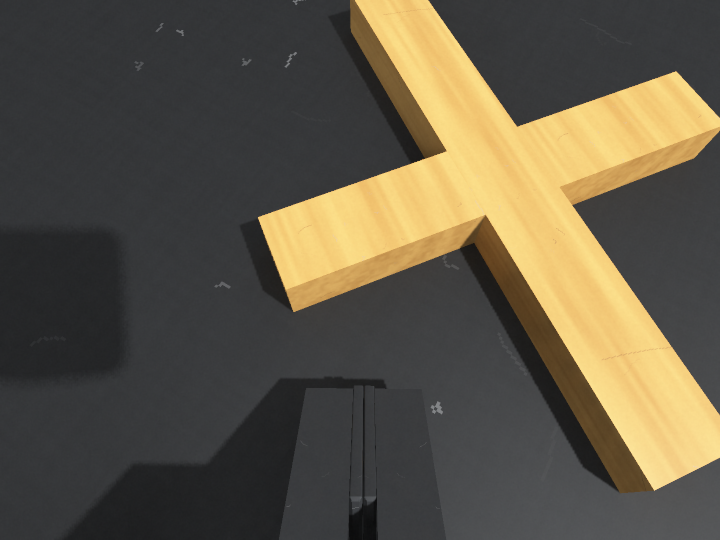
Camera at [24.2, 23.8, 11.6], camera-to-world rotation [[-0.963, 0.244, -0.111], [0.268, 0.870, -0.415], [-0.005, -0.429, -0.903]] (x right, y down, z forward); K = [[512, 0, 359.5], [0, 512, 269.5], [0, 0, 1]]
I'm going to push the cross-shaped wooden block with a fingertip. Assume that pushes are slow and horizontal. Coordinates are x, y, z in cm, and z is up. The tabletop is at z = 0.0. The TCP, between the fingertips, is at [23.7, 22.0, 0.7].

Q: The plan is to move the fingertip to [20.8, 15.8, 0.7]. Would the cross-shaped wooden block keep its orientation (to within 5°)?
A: No
